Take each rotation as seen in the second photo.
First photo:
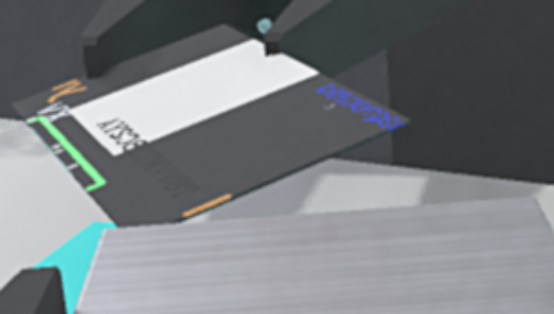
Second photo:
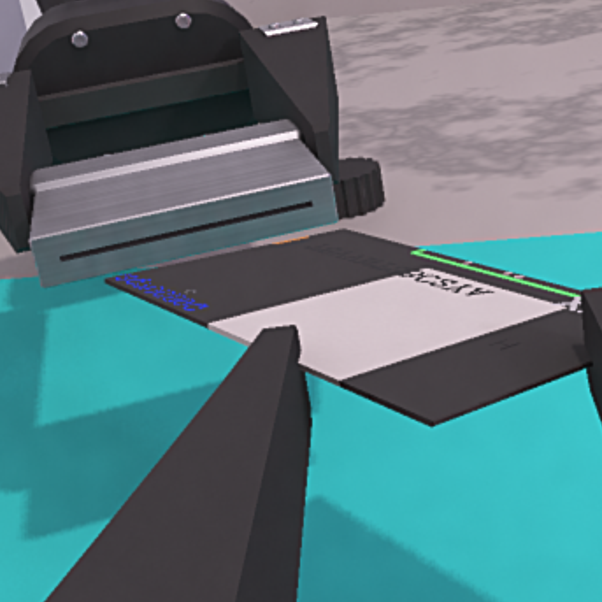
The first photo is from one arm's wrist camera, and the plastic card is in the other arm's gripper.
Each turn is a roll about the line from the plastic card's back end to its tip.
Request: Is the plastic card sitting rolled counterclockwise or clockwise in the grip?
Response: Clockwise
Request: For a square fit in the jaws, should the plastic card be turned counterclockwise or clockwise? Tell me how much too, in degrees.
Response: 8° counterclockwise
